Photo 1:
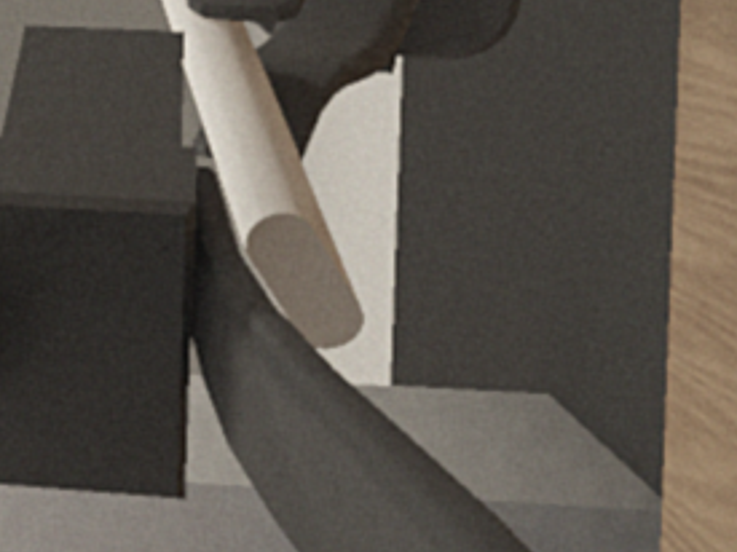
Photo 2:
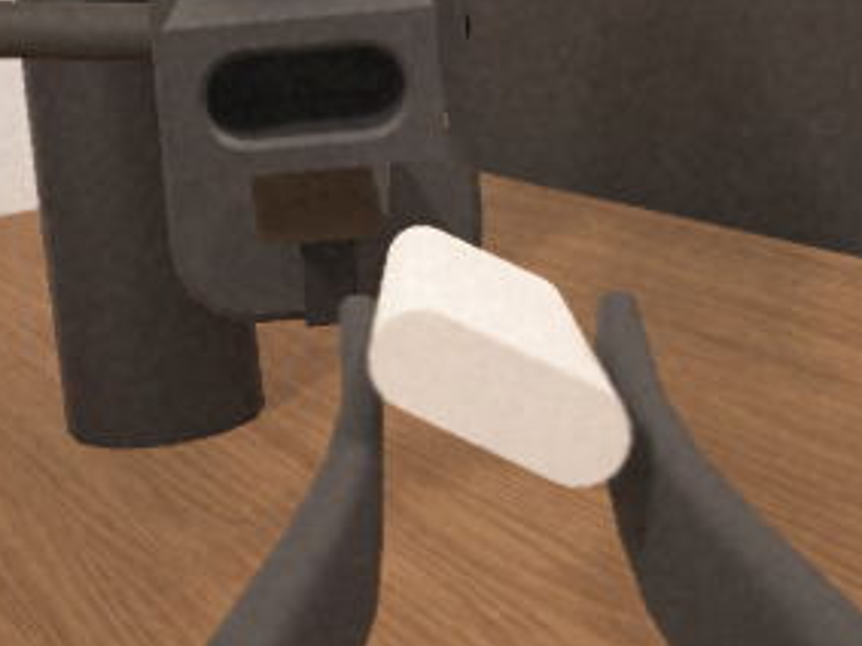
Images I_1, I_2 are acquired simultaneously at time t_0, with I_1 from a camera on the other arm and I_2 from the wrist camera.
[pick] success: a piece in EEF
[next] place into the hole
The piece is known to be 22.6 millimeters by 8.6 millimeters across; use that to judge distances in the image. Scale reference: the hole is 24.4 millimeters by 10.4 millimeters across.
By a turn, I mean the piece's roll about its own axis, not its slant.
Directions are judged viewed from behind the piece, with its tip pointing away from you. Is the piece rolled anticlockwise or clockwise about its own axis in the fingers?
clockwise
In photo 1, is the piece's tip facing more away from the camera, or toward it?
toward
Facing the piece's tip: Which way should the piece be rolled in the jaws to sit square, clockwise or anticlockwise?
clockwise
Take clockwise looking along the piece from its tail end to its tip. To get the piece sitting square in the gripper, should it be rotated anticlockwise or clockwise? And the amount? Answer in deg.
26° anticlockwise
